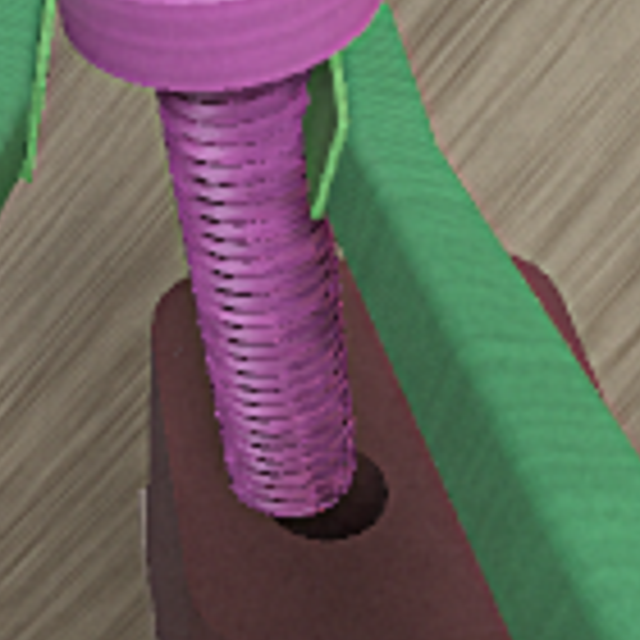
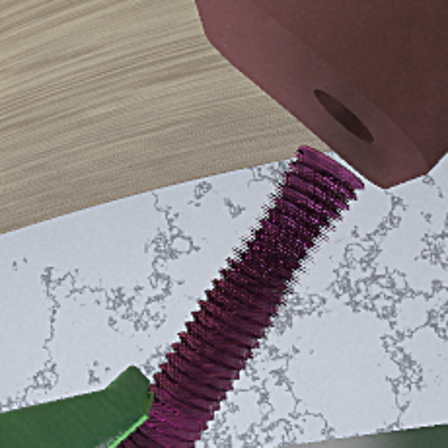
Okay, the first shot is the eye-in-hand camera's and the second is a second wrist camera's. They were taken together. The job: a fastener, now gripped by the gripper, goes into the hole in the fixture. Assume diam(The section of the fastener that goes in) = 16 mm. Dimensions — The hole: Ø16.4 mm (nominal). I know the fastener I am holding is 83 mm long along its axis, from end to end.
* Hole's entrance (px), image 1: (324, 490)
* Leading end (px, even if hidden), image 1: (293, 468)
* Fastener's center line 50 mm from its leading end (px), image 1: (249, 168)
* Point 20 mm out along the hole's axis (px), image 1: (338, 389)
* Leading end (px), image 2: (333, 164)
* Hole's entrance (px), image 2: (344, 116)
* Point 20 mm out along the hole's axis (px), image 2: (277, 186)
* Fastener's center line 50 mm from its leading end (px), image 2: (199, 371)
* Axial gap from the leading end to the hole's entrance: 10 mm
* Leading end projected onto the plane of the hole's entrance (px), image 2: (365, 131)
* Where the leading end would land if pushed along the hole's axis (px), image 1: (287, 514)

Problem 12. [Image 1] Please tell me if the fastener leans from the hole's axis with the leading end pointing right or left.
Right
